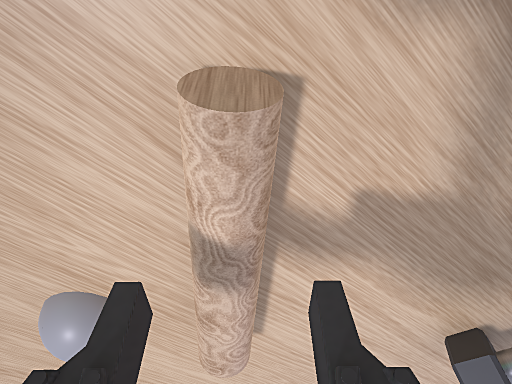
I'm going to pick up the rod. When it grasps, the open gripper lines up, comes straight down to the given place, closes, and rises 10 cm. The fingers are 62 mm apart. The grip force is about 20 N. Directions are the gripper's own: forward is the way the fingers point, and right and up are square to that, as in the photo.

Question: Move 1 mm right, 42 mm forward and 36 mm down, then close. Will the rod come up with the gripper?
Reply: Yes
